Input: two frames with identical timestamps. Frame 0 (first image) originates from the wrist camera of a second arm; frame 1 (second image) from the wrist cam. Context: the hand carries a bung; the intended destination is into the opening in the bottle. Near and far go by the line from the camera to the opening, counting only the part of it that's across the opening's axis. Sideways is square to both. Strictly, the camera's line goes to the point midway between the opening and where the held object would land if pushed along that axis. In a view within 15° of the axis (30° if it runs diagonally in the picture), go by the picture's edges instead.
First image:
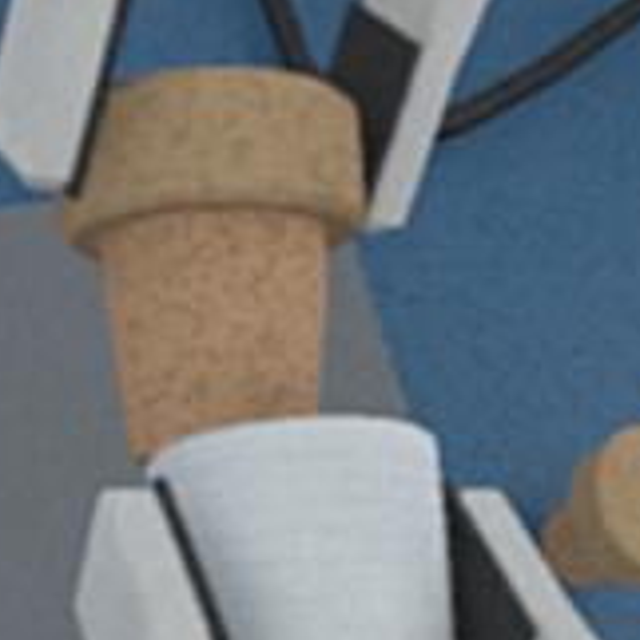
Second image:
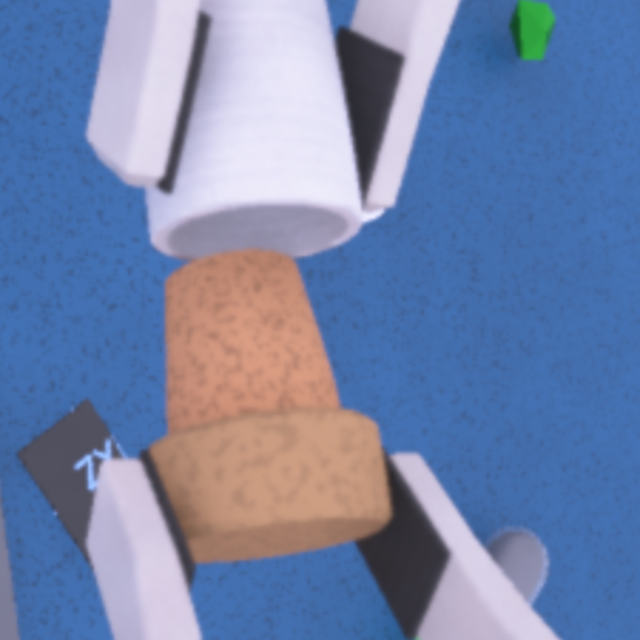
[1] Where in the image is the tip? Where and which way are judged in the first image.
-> x=222, y=459
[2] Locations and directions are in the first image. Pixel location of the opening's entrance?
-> x=291, y=454
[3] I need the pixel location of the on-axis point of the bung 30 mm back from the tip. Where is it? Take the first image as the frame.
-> x=207, y=153
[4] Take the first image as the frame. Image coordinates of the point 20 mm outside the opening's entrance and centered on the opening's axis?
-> x=270, y=241
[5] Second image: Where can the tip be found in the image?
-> x=230, y=277
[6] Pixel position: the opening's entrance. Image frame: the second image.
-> x=257, y=234
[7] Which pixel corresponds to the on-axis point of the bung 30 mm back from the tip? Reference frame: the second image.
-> x=266, y=510
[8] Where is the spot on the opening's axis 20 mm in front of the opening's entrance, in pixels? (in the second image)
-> x=273, y=402
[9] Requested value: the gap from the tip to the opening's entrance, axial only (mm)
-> 2.2 mm
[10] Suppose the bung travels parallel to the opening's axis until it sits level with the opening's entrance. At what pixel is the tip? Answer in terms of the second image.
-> x=229, y=261
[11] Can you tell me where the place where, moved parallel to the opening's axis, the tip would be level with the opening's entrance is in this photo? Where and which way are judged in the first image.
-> x=223, y=481
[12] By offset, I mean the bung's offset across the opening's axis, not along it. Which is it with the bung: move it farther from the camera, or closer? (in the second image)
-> Move it closer to the camera, 10.5 mm.
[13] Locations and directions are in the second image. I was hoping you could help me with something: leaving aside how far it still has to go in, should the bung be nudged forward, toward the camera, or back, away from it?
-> forward
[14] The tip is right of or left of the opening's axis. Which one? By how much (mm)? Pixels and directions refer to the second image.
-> left, 3.9 mm
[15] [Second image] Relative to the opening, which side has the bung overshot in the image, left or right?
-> Left
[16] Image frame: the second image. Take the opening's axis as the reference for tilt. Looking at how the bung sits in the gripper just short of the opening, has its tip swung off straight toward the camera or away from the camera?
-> Its tip has swung 6.5° away from the camera.
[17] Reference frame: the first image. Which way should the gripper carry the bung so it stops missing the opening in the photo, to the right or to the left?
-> It should carry it to the right.
